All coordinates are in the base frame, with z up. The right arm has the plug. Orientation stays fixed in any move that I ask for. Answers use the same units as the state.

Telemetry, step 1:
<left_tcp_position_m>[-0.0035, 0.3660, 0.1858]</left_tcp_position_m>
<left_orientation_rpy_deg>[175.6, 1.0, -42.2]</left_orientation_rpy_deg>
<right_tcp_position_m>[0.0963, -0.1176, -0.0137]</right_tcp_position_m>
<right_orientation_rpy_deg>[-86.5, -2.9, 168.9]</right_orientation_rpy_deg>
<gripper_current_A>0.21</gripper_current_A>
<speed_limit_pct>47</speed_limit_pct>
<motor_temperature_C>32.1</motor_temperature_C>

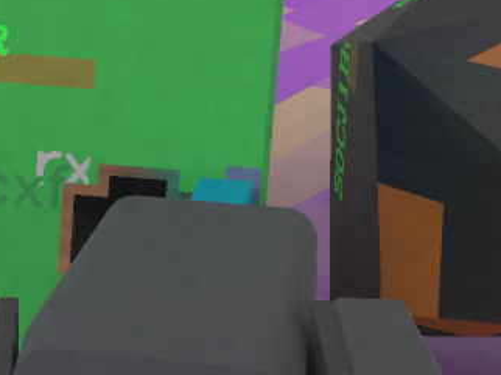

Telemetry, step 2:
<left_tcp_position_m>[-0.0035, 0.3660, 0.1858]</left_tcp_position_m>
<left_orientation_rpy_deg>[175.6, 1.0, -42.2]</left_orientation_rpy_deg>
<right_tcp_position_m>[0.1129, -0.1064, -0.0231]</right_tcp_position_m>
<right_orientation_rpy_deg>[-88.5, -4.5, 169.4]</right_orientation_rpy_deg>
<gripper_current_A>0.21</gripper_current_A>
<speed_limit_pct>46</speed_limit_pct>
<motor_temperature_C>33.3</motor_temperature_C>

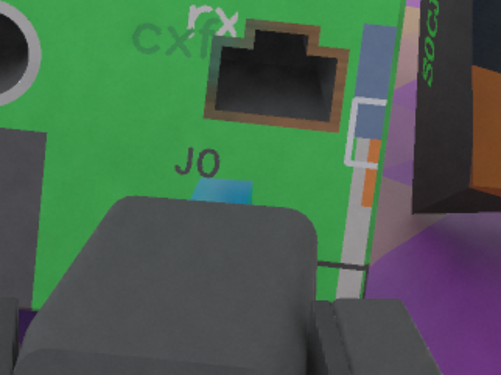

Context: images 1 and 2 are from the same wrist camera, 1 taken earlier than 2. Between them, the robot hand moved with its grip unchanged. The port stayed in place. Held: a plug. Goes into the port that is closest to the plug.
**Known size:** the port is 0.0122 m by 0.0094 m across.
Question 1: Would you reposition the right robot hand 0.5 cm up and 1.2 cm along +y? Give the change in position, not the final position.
[0.0000, 0.0120, 0.0050]
